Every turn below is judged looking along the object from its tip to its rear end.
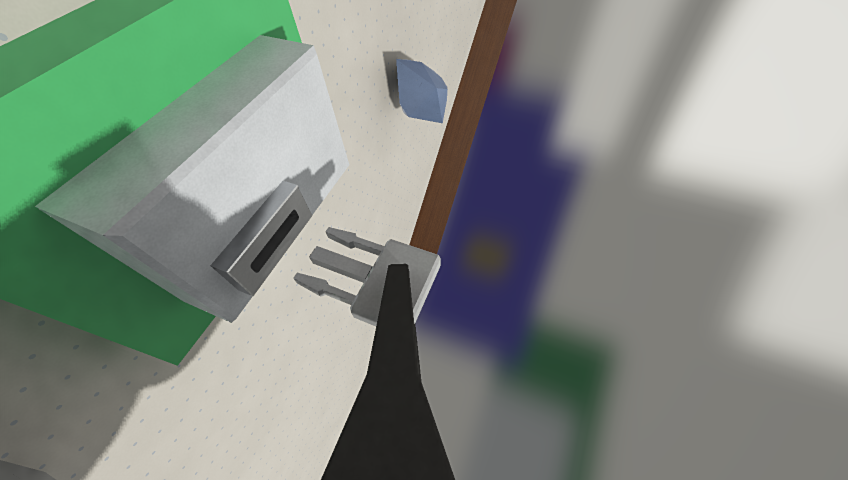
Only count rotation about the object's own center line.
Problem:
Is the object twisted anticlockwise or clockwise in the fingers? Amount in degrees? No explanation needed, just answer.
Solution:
0°
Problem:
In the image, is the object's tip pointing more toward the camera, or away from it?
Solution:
away
